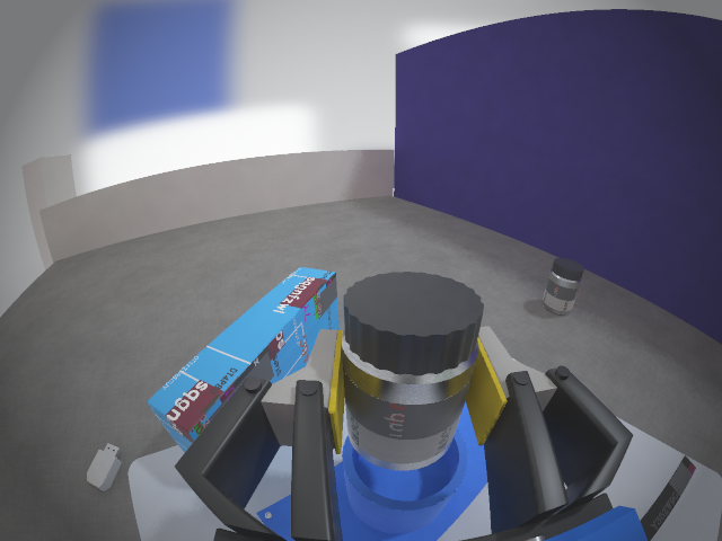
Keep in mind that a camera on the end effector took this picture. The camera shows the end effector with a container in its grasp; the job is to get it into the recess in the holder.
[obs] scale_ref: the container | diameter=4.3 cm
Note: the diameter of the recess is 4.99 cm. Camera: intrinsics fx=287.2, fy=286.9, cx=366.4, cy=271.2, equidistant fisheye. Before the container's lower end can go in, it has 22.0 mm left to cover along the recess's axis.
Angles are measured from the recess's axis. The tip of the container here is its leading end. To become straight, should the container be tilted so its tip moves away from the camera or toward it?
It should be tilted so its tip moves away from the camera.

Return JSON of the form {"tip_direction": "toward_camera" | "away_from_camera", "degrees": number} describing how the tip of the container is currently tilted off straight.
{"tip_direction": "toward_camera", "degrees": 4}

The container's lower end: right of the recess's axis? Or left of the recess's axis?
left

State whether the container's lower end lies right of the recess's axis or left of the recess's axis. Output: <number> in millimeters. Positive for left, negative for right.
4.3

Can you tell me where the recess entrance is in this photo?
(406, 452)

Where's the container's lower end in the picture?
(400, 428)

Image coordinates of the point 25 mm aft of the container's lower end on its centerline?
(405, 386)

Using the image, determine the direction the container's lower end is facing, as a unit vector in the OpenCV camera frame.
[0.00, 0.93, 0.36]

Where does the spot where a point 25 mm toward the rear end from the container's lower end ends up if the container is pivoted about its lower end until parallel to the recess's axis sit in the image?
(406, 390)

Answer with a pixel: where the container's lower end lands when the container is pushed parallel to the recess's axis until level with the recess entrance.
(396, 453)
